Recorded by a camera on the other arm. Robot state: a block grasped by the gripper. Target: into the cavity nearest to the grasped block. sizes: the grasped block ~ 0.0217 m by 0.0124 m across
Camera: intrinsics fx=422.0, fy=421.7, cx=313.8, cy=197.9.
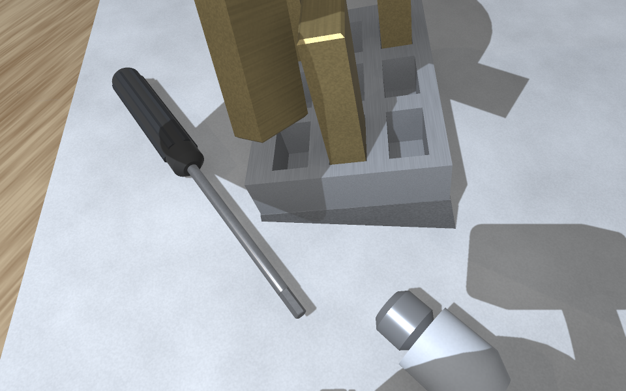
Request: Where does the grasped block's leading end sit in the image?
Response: (272, 127)
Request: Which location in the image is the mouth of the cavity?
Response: (292, 145)
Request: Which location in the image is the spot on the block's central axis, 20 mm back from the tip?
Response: (257, 65)
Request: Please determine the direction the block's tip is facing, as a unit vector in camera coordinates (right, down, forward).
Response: [0.17, 0.83, 0.53]
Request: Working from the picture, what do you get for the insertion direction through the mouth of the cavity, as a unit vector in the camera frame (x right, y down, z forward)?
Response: [0.21, 0.57, 0.80]
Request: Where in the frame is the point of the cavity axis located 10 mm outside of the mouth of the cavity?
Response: (284, 126)
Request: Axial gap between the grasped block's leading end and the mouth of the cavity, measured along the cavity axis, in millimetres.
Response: 18.7 mm
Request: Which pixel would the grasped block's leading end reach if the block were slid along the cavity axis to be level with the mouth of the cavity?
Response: (287, 163)
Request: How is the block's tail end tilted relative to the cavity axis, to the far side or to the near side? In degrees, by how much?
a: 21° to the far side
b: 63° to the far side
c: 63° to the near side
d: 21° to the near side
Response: a
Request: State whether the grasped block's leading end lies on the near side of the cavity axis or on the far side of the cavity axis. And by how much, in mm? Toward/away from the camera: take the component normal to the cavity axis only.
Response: 7.9 mm to the near side
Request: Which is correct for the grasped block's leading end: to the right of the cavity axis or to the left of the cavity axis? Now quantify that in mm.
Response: 3.9 mm left
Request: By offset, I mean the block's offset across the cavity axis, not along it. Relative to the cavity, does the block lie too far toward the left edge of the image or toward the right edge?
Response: It lies too far toward the left edge.
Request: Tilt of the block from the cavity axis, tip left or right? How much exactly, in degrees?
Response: 8° left
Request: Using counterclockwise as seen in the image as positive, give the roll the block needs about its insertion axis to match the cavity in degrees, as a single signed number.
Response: 32
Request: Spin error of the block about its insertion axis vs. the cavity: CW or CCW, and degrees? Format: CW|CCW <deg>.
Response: CW 32
